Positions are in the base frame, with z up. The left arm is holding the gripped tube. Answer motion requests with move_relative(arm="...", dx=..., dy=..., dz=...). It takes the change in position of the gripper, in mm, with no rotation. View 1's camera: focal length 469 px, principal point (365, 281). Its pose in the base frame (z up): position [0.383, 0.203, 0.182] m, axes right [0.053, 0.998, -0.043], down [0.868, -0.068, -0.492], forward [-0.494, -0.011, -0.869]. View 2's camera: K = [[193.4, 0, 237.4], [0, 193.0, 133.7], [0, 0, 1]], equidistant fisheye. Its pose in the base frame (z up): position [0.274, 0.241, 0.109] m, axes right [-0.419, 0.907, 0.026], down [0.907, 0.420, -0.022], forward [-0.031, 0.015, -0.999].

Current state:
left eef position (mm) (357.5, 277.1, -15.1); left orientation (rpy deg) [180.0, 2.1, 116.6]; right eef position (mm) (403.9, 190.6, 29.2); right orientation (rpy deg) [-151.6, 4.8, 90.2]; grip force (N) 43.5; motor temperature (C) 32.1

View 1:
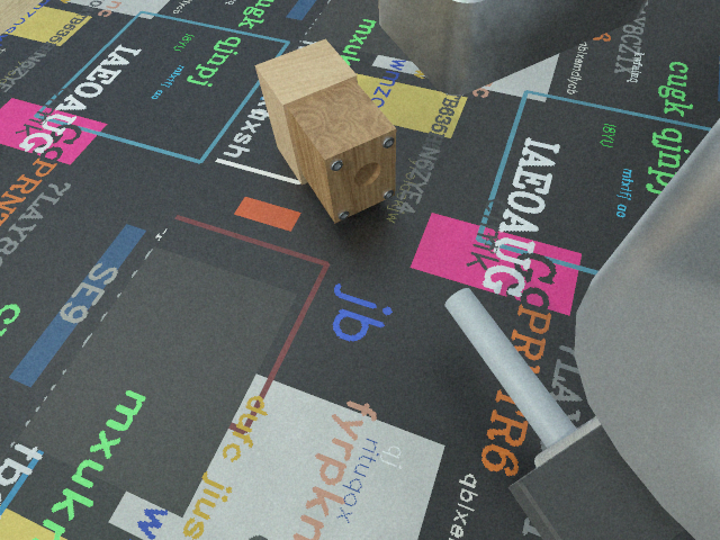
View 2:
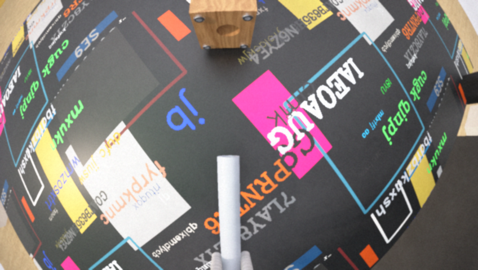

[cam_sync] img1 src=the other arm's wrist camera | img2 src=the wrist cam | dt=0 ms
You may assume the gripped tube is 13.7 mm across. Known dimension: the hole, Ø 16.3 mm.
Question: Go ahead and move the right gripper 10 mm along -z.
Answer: move_relative(arm="right", dx=0.0, dy=0.0, dz=-10.0)
